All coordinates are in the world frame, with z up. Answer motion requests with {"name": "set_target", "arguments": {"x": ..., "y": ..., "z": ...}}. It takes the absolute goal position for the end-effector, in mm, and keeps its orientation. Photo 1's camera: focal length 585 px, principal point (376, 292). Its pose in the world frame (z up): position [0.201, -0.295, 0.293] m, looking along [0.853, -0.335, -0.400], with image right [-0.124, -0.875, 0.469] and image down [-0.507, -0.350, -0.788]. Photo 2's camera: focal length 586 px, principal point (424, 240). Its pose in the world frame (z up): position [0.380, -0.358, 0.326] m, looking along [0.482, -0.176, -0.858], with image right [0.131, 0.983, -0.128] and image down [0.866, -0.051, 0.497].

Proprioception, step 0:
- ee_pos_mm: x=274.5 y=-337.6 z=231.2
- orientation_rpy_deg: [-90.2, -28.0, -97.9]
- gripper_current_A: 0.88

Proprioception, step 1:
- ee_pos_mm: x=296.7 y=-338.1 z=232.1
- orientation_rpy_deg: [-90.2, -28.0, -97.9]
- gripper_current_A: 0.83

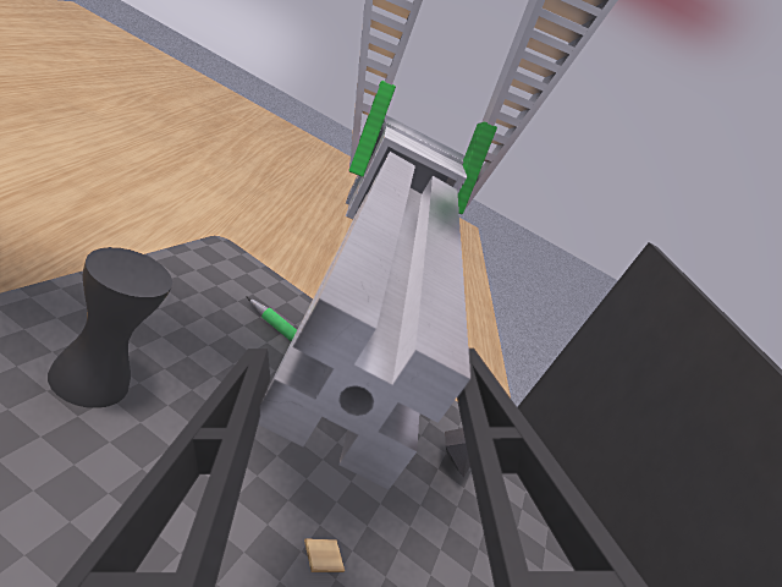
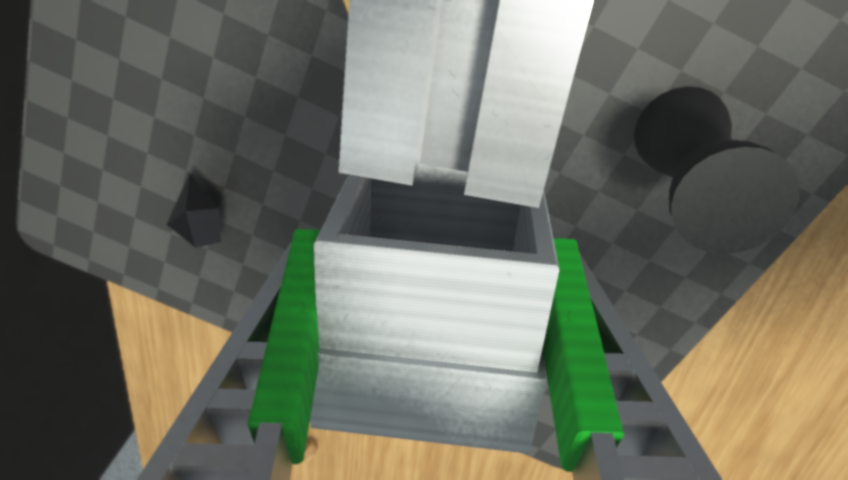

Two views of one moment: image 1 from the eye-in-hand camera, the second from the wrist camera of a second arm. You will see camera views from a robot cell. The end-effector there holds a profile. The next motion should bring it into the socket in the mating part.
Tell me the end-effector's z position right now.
232.1
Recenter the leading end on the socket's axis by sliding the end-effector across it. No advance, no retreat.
{"name": "set_target", "arguments": {"x": 296.7, "y": -338.1, "z": 232.1}}
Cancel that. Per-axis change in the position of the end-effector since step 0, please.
x=22.2 y=-0.5 z=0.9
